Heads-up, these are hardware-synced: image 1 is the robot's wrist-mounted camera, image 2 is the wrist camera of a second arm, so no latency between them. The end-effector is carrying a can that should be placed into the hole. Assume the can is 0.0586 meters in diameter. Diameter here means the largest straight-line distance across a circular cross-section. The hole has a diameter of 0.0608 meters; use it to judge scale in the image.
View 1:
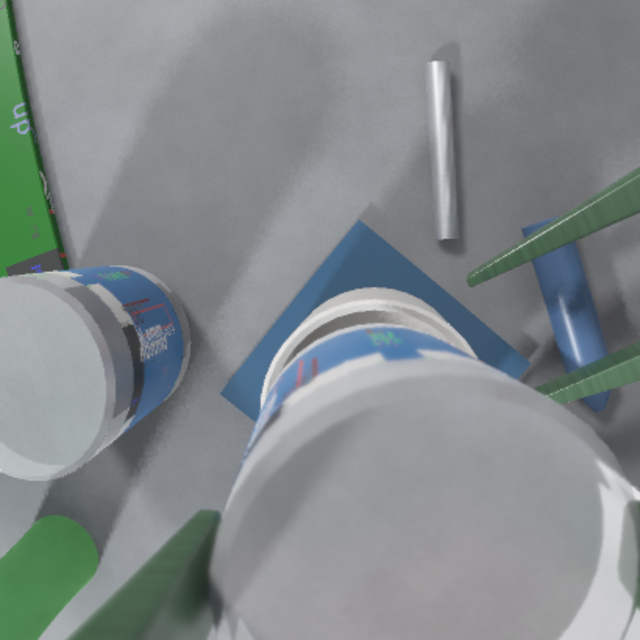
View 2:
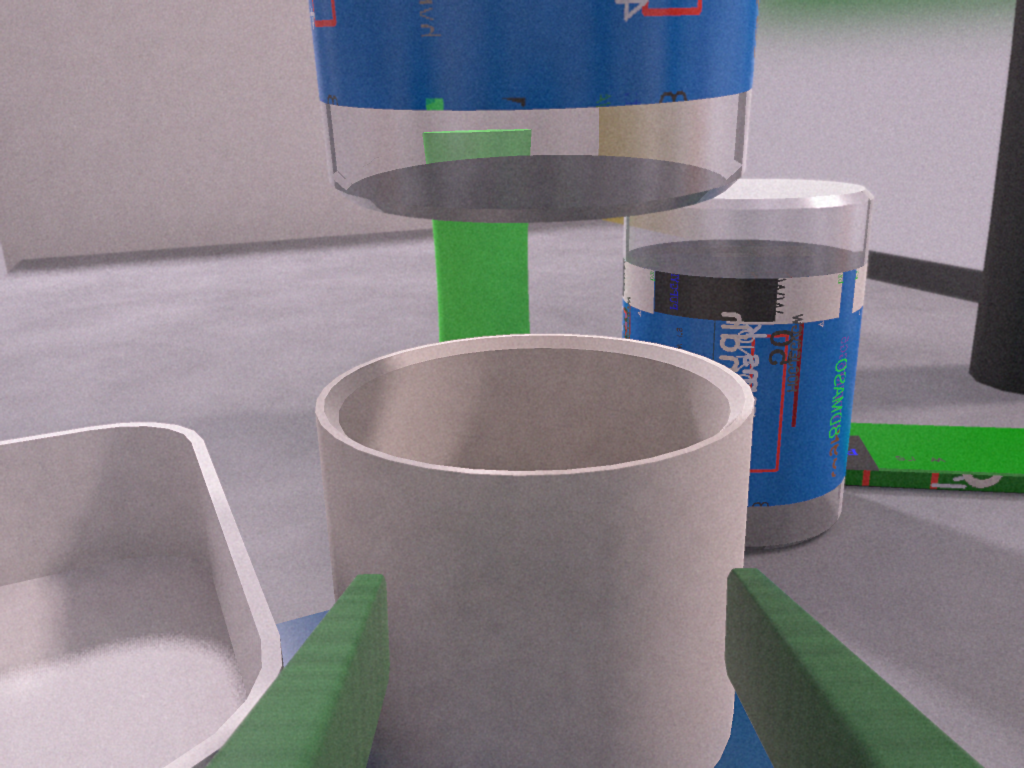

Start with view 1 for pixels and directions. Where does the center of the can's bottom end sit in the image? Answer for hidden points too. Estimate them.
(378, 443)
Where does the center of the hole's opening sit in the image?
(375, 416)
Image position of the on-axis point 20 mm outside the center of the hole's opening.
(376, 434)
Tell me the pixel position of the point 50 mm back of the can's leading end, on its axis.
(405, 513)
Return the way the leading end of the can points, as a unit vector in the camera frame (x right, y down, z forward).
[-0.11, -0.13, 0.99]
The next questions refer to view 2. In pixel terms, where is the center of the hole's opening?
(532, 387)
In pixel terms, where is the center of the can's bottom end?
(535, 182)
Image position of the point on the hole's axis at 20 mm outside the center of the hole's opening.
(530, 261)
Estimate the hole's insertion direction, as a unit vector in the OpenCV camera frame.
[0.03, 0.95, 0.31]
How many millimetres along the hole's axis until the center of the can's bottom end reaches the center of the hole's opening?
32 mm
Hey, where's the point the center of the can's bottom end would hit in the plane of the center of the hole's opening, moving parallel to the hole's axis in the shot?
(539, 388)
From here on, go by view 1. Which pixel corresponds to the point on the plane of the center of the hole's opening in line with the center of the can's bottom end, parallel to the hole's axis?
(377, 412)
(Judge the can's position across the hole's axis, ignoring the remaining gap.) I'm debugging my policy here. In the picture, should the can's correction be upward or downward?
Downward
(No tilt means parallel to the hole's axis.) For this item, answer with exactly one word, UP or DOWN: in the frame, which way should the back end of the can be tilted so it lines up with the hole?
DOWN
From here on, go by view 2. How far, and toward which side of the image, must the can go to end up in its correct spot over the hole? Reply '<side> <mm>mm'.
left 1mm
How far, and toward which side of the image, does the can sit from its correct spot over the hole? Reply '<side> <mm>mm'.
right 1mm
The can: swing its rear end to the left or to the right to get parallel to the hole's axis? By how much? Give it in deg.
0.0 degrees
